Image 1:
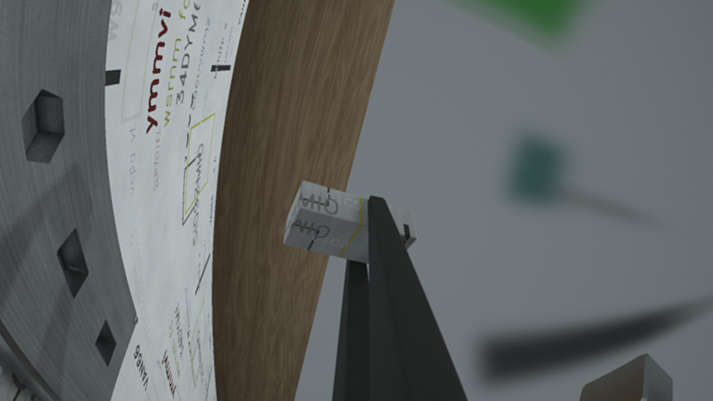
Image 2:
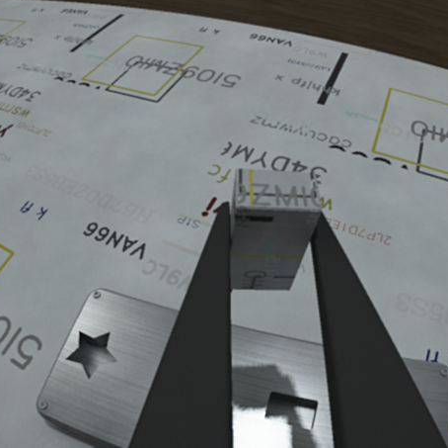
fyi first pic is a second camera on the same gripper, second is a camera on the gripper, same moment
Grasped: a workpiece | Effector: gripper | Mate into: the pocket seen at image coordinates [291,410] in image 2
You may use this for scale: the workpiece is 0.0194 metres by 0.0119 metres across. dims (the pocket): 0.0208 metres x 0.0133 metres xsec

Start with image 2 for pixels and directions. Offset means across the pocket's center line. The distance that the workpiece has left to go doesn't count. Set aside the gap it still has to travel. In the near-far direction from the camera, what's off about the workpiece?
It's too far from the camera.
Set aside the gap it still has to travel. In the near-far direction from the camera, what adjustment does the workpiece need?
Move it nearer the camera.
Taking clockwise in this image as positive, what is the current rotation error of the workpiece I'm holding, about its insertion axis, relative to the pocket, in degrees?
-17°
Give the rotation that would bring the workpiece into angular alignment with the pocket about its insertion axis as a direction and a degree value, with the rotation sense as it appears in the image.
clockwise 17 deg
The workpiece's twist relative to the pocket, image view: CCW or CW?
CCW
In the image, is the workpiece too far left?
Yes
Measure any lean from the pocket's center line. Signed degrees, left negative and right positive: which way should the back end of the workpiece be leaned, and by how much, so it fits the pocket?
-7°
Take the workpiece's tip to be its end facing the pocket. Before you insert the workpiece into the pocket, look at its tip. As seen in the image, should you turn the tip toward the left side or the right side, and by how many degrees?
The right side, 7 degrees
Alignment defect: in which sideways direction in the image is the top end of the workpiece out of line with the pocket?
Right
